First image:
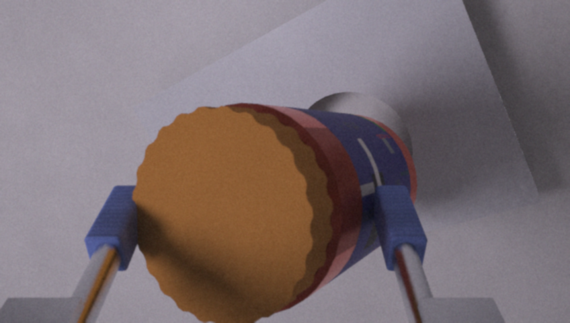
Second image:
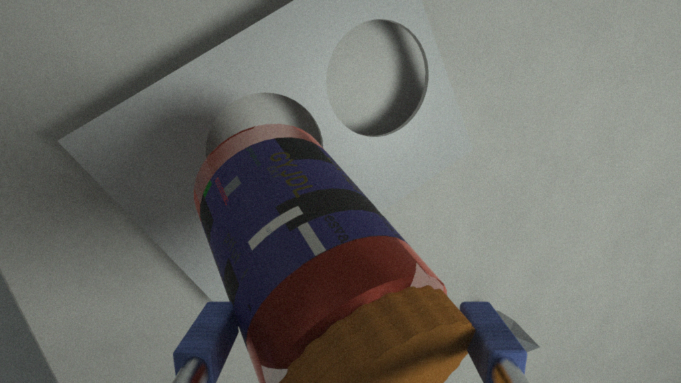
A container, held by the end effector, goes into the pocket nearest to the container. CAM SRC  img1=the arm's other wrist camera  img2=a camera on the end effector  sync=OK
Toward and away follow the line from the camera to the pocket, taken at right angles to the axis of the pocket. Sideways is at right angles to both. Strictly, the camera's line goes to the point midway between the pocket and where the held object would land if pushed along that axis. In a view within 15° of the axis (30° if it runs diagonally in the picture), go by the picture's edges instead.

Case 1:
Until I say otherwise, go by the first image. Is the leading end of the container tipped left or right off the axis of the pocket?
Right
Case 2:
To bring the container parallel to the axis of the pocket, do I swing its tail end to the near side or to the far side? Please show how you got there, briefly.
Leading end at [350, 181]
50 mm back along its center line: [300, 194]
If it were straight, that would be at [319, 240]
The difference has a component of 25.3 px to the near side
At about 2.32 px/mm, that's 25.3 / 2.32 = 10.9 mm
Its tail end leans asin(10.9 / 50) = 13° that way, so its leading end points to the far side
Answer: Far side
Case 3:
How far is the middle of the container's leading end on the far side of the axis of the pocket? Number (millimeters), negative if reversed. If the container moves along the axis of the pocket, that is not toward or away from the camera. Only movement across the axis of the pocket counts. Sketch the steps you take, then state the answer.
The first image: leading end at [350, 181], pocket at [350, 150]
The second image: leading end at [263, 183], pocket at [267, 152]
Let g be the gap along the axis, d the offset away from the first image's camera, and s the offset to the right in the first image
s ≈ 7.2 mm
In the first image it looks 12.3 mm out along the axis: 0.42 g + 0.91 d - 0.03 s = 12.3
In the second image it looks 10.0 mm out along the axis: 0.28 g - 0.56 d - 0.78 s = 10.0
Solving: g = 43.3 mm, d = -6.2 mm
Answer: -6.2
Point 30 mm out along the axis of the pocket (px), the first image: [337, 172]
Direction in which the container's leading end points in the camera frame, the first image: [0.47, -0.05, 0.88]
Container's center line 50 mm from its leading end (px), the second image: [310, 261]
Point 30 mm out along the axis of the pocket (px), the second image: [277, 167]
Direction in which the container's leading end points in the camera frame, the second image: [-0.47, -0.59, 0.66]
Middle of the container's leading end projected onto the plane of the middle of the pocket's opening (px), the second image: [251, 159]
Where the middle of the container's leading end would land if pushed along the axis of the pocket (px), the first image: [368, 147]
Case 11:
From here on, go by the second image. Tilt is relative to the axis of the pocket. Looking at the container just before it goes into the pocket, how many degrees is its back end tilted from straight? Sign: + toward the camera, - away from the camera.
-21°
